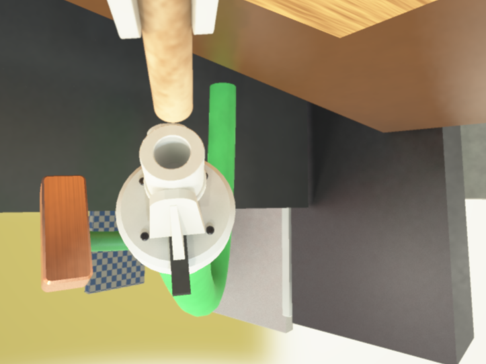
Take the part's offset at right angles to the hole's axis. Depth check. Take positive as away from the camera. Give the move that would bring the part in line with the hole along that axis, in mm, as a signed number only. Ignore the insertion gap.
+3.2

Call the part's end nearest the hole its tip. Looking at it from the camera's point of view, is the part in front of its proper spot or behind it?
front

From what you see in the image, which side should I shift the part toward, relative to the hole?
The left

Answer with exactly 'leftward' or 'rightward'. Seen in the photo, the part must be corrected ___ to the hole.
leftward

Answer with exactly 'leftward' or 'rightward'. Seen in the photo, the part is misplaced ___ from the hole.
rightward
